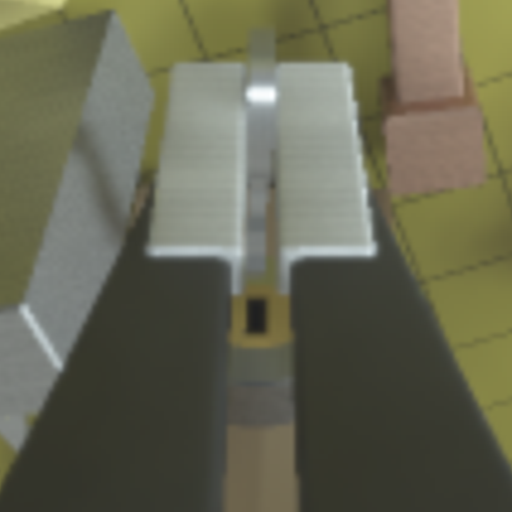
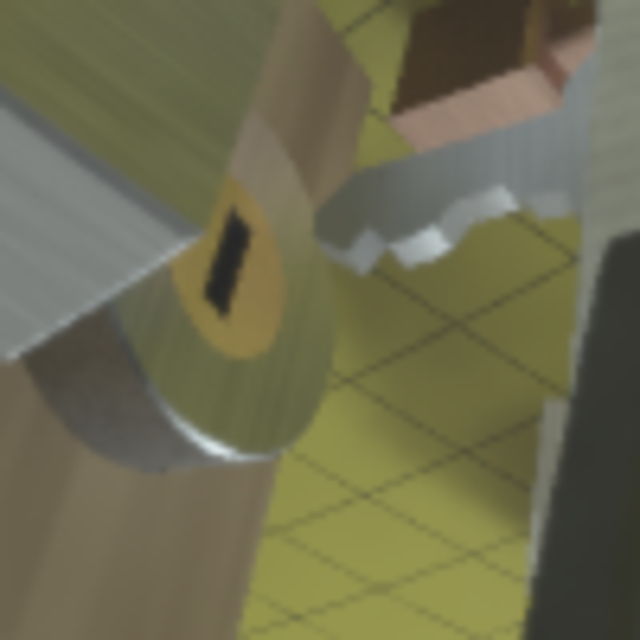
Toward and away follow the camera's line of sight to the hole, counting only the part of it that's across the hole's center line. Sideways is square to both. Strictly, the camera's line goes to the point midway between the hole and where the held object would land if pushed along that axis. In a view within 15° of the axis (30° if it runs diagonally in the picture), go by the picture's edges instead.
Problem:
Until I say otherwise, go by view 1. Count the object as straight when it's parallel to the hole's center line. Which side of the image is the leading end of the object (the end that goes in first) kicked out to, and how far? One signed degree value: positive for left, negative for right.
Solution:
2°
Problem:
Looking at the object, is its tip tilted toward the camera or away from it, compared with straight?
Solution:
toward
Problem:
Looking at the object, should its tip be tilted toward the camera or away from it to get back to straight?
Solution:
away
